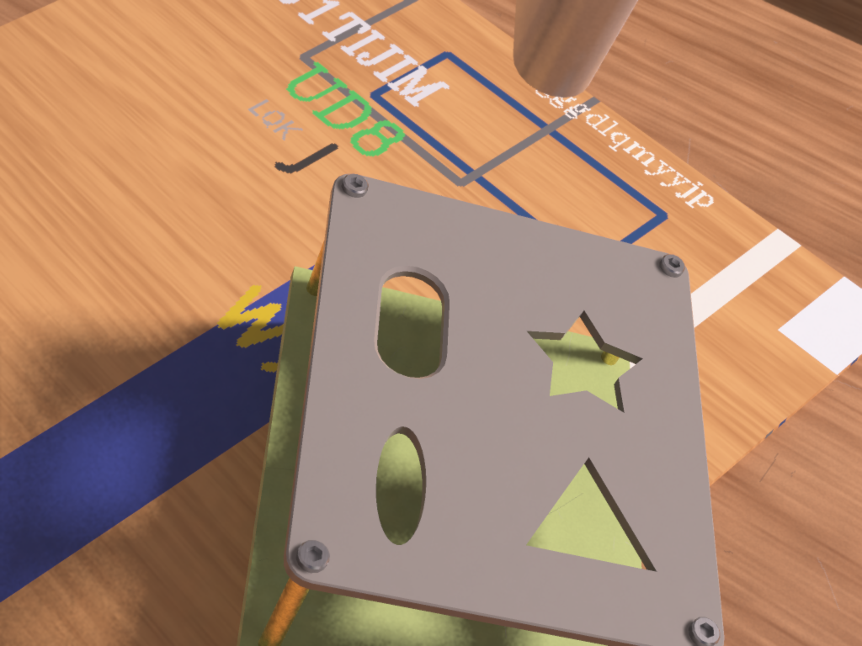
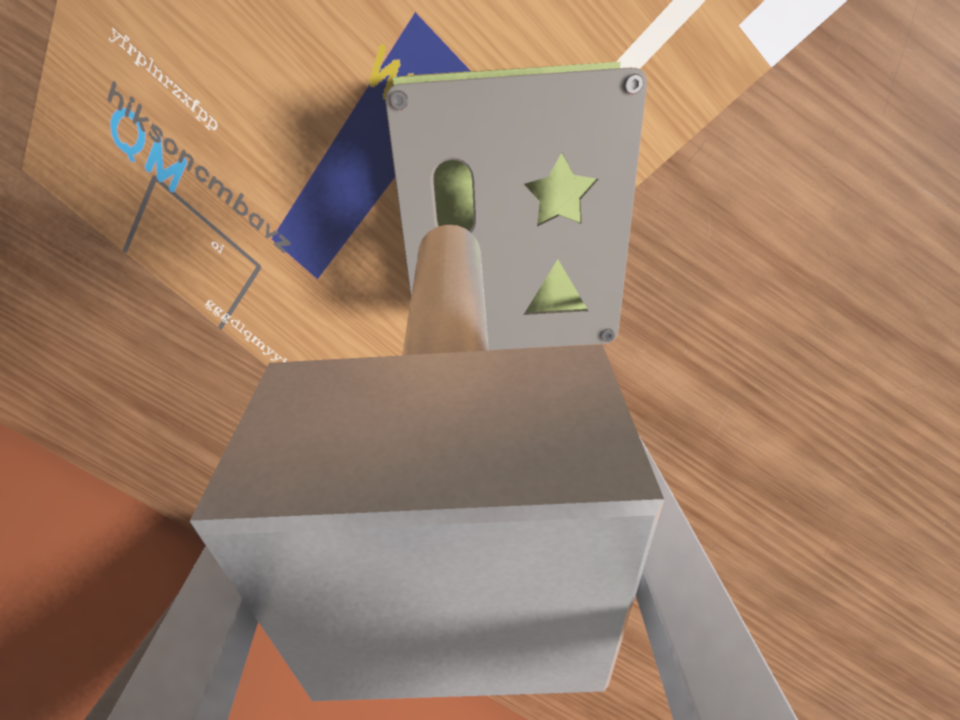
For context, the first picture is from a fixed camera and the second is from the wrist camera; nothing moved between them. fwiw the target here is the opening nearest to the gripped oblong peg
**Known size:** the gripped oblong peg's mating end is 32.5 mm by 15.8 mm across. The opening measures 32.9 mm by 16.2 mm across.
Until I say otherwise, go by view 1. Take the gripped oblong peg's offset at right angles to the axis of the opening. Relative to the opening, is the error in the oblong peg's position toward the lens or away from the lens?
Away from the lens

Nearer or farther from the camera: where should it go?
nearer

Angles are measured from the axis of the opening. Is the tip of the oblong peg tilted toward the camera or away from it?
away

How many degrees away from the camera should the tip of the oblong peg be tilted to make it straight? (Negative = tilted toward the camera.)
-5.7°
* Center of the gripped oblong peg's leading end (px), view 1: (551,36)
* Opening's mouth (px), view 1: (412,320)
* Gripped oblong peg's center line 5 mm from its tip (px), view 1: (561,18)
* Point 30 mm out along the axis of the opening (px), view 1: (450,241)
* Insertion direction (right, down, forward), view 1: [-0.30, 0.60, 0.75]
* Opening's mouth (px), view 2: (453,201)
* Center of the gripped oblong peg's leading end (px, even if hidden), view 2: (452,282)
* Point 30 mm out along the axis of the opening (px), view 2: (452,221)
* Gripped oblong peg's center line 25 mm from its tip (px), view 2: (450,336)
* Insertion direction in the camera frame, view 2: [-0.01, -0.52, 0.86]
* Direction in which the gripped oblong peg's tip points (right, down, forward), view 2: [-0.01, -0.60, 0.80]
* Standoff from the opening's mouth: 91.2 mm
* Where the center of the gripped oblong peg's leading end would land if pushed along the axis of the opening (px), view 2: (455,198)
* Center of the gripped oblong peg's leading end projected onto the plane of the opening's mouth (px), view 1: (415,317)

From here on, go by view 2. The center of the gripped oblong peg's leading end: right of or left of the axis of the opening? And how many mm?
Right, 0.6 mm
